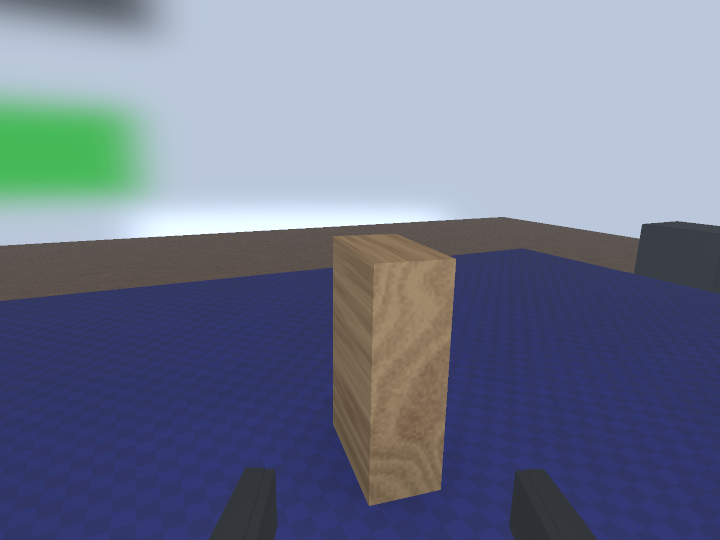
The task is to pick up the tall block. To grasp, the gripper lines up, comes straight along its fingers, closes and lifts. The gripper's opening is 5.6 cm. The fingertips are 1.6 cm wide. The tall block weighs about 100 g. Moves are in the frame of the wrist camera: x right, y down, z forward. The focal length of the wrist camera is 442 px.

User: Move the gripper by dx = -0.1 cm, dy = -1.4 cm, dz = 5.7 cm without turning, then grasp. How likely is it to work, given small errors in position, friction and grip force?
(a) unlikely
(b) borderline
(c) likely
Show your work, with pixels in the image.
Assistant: Open fingertips: (302, 378) and (455, 379)
Their height above the table: 5.2 cm
Way in: clear.
The fingers overlap it by 0.4 cm from their tips.
They meet a corner or a slope.
That's too steep for friction to hold.
Answer: a
